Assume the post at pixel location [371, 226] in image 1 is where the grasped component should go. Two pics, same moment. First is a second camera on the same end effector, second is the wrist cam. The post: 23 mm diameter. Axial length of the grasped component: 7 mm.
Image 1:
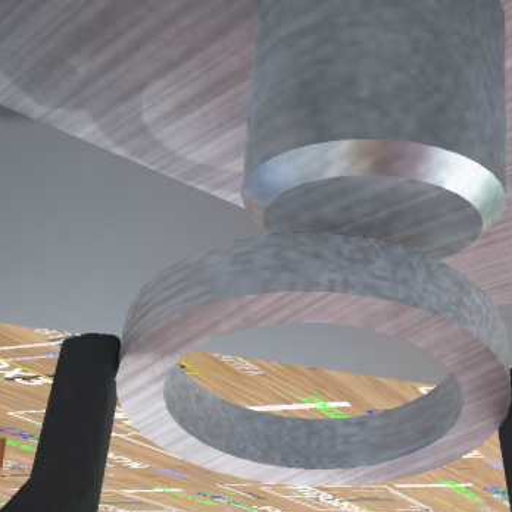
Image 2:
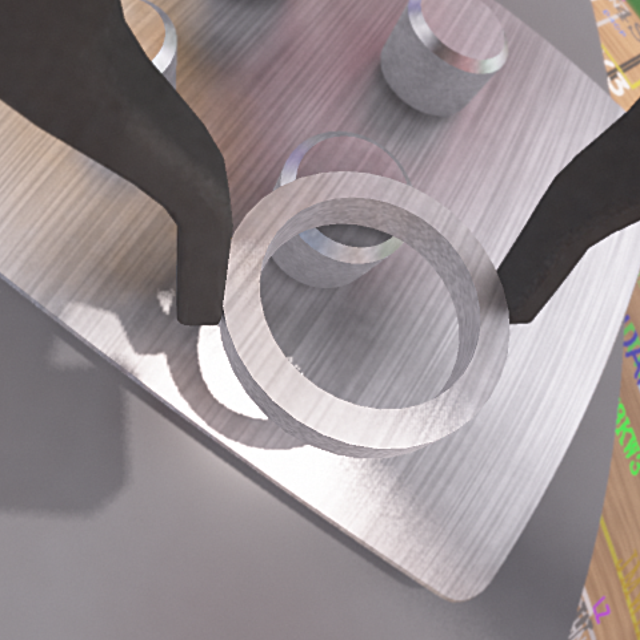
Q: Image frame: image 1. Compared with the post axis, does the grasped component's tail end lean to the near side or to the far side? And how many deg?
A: 15 degrees to the near side
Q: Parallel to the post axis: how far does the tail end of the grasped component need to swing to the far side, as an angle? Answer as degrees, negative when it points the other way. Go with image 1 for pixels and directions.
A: 15
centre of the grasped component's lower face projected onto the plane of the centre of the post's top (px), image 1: [317, 303]
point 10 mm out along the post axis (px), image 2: [375, 163]
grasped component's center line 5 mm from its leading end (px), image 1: [313, 391]
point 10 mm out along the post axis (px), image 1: [367, 335]
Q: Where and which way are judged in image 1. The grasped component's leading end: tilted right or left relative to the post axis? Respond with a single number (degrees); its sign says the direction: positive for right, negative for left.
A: -1
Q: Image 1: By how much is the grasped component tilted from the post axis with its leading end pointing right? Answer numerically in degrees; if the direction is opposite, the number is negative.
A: -1
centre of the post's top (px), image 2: [354, 189]
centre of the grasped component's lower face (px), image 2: [361, 315]
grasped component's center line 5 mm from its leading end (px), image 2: [372, 299]
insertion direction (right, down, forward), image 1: [0.05, -0.96, 0.29]
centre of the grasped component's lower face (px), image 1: [314, 350]
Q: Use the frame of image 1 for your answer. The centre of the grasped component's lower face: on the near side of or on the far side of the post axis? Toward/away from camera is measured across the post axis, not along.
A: far side
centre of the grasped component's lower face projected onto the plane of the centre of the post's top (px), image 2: [349, 321]
